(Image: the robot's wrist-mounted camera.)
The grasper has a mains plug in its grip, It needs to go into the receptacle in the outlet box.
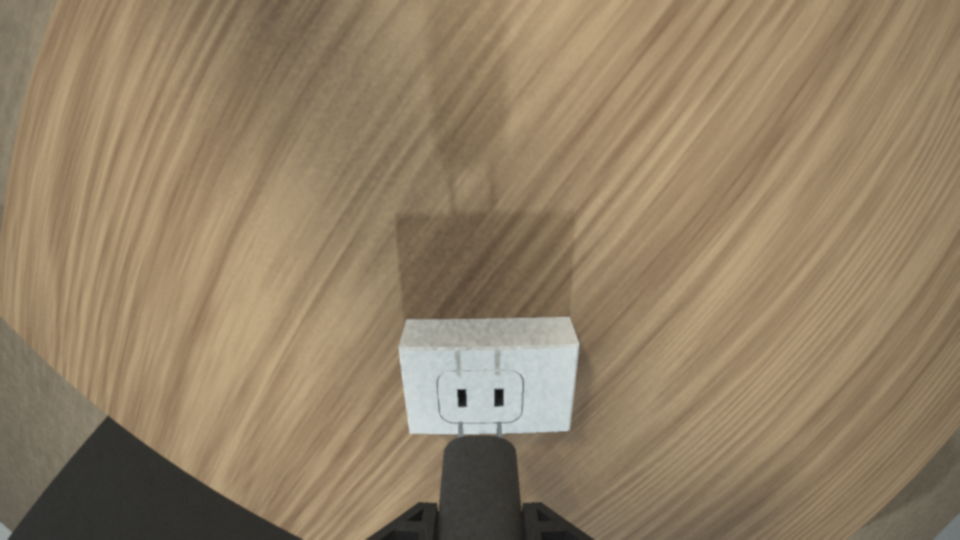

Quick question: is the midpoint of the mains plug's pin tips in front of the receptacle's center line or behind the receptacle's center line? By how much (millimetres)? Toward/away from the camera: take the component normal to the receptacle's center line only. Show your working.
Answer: Tip at (479, 427), receptacle at (480, 398)
Gap along the axis ≈ 9.0 mm
Pushed straight in, it lands at (479, 410)
Its miss has a component of 12.9 px away from the viewer
Scale that way ≈ 2.21 px/mm
Offset = 12.9 / 2.21 = 5.8 mm
Answer: Behind, 5.8 mm
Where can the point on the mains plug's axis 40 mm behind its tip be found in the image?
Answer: (479, 522)
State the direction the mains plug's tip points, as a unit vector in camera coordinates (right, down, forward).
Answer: [0.00, -0.38, 0.93]
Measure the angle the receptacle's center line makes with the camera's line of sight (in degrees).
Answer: 38°
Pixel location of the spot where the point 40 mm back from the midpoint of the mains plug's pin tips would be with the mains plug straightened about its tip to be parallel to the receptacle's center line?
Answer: (479, 522)
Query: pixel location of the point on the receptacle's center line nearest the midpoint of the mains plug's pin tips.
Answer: (480, 414)
